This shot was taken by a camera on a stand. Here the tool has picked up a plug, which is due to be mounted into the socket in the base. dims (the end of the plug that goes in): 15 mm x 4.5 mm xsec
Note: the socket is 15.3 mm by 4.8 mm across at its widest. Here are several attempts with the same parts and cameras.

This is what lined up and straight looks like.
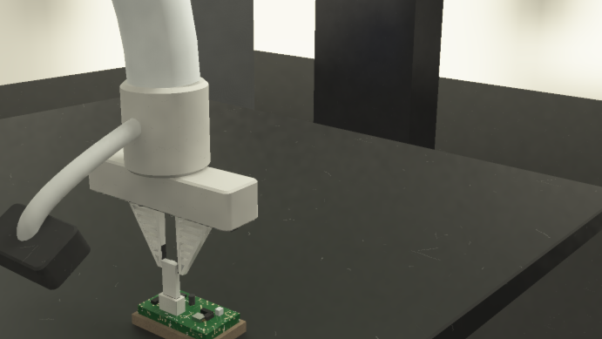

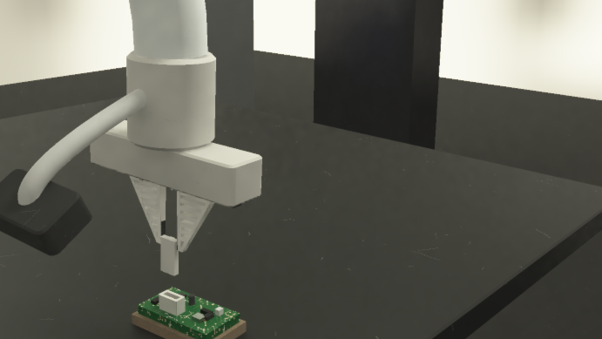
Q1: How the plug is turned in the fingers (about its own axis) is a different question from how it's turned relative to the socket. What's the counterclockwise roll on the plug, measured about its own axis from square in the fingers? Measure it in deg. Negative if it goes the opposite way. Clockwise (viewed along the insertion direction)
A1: +1

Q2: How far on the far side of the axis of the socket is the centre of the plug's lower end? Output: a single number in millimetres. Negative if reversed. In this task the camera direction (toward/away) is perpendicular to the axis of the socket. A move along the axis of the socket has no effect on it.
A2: -1

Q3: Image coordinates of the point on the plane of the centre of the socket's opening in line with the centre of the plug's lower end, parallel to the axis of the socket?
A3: [170, 296]

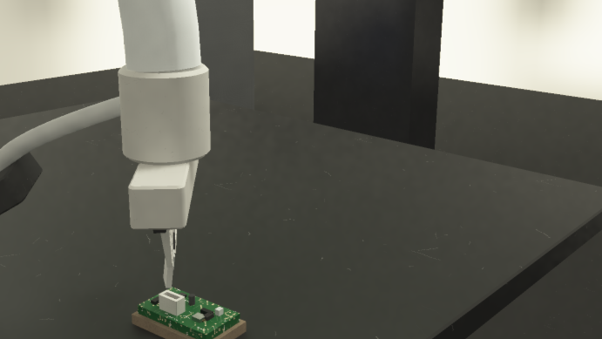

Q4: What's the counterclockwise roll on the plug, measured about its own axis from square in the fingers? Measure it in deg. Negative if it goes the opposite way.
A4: +14

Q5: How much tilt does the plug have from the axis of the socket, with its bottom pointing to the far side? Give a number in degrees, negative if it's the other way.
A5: +7

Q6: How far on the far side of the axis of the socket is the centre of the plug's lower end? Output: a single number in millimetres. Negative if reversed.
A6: -3

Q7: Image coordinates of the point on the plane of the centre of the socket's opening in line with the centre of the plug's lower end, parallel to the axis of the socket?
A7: [168, 297]

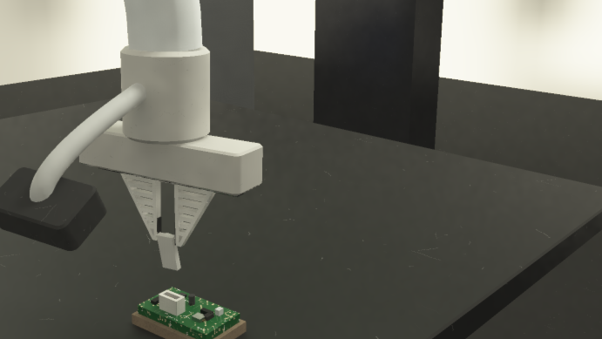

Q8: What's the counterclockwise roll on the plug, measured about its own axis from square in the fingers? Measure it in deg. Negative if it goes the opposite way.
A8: -1

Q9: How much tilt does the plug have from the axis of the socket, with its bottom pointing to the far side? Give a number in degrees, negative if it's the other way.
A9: +4

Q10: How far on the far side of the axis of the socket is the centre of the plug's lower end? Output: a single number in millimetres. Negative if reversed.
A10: -1

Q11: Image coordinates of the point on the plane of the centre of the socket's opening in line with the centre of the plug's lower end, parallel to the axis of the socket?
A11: [173, 296]

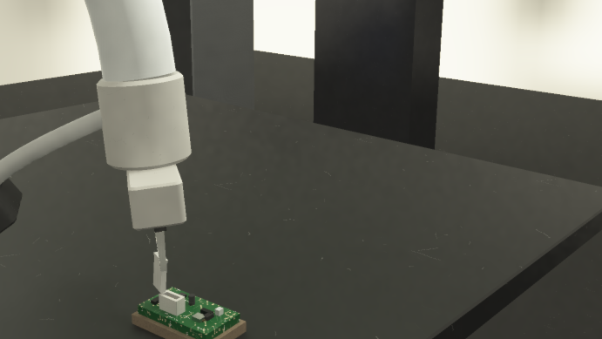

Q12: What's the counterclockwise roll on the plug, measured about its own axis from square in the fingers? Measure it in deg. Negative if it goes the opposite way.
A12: +21

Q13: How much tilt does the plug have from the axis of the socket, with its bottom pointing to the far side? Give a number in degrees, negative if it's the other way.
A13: +4

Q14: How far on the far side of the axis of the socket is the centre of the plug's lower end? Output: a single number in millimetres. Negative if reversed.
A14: +10

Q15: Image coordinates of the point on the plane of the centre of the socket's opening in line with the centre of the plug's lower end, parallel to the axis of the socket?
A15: [159, 290]

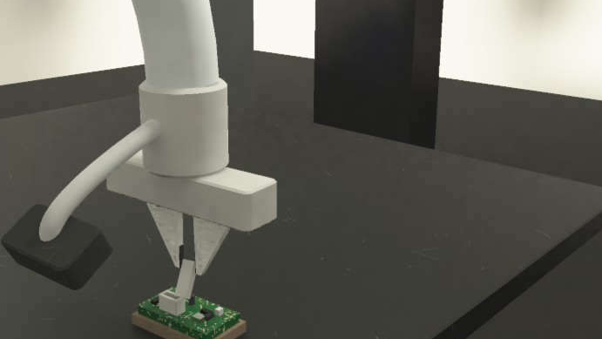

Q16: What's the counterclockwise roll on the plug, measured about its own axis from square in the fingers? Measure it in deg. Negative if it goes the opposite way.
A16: -13

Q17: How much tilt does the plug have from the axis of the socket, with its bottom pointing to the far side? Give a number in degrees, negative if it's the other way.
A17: -25

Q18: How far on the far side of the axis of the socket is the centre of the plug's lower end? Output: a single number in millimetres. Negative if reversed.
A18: -11

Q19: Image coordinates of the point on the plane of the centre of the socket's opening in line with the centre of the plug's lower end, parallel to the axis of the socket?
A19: [182, 301]

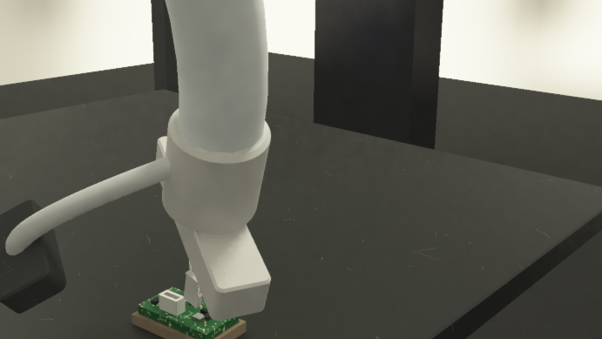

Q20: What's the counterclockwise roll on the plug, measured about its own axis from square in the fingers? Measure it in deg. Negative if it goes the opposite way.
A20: +28

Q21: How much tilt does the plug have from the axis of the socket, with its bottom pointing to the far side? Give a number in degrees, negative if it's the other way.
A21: +24

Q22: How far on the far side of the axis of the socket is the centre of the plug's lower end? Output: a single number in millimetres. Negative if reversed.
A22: -22

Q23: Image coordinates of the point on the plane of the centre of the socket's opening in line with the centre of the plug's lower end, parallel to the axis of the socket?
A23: [192, 307]

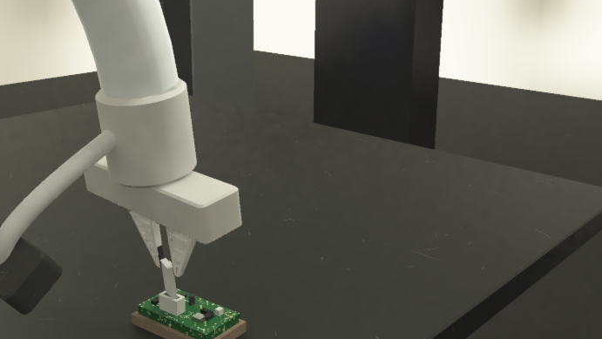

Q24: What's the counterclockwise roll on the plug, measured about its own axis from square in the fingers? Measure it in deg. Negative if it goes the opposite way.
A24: -16

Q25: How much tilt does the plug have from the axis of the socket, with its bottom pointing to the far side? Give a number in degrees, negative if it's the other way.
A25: +5

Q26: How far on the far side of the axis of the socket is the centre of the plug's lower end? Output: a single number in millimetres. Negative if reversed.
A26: 0

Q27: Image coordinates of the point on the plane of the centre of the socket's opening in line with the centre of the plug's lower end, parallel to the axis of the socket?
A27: [171, 295]
